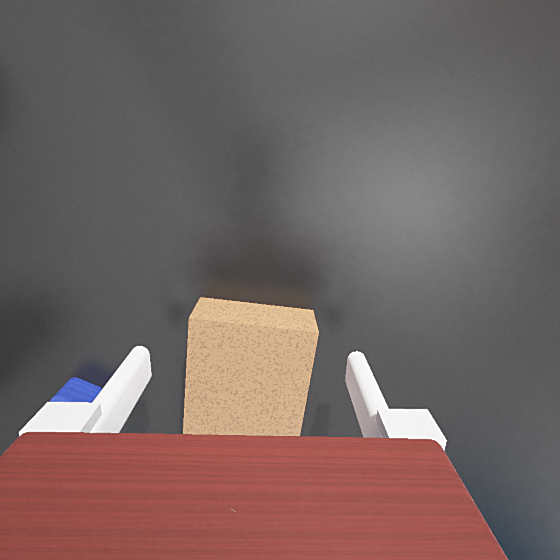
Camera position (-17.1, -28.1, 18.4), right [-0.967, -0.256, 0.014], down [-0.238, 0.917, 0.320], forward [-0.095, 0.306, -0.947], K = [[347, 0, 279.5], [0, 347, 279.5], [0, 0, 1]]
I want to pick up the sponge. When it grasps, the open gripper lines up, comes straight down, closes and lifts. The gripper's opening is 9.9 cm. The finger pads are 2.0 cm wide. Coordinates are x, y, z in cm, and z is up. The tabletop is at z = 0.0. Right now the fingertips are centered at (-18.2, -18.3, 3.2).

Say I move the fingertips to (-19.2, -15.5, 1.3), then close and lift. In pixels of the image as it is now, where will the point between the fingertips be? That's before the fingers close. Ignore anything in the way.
(256, 391)

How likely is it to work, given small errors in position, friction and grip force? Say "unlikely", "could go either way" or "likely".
likely

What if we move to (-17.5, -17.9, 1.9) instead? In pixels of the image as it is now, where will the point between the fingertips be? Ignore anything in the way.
(236, 356)

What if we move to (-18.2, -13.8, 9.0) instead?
(212, 547)
